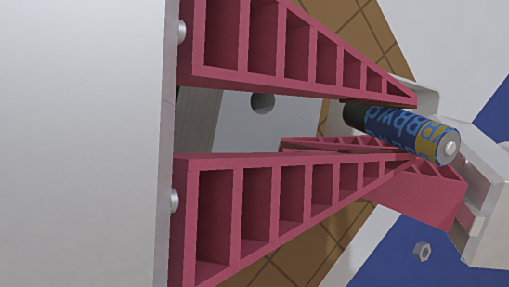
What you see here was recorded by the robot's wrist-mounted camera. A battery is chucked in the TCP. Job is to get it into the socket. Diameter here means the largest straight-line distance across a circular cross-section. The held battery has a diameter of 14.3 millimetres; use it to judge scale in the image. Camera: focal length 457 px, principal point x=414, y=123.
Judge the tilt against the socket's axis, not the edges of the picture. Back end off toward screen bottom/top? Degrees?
Toward screen bottom, 8.9°

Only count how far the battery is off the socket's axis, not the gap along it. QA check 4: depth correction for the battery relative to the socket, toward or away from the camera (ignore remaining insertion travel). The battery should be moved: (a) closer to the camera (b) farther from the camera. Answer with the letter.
b

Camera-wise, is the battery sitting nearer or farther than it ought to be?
nearer

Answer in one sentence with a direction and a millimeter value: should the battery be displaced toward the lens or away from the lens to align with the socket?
It should be displaced 9.2 mm away from the lens.

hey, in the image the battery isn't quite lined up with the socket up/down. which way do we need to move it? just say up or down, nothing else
down
